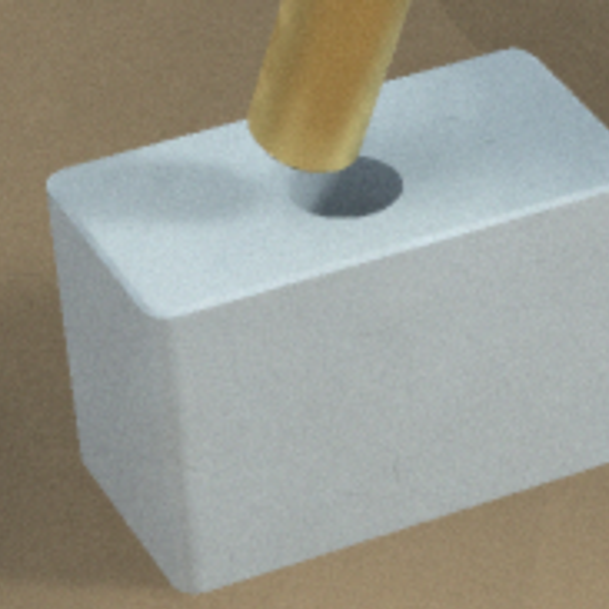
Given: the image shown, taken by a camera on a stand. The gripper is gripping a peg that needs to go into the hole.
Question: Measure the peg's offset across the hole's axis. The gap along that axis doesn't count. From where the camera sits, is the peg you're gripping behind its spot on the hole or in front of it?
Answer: In front
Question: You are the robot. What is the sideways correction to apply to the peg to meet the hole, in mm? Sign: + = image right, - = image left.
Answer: +4.4 mm
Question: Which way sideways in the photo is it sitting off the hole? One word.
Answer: left
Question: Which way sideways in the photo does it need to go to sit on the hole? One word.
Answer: right
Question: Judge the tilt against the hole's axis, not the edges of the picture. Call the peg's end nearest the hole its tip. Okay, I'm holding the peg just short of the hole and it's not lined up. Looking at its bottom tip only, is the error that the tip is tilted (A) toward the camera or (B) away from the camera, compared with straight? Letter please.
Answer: B
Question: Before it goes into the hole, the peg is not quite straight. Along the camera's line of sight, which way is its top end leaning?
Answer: Toward the camera
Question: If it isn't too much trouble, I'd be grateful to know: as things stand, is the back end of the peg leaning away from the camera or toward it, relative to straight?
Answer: Toward
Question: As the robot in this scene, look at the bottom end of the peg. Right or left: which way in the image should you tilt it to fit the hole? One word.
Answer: right
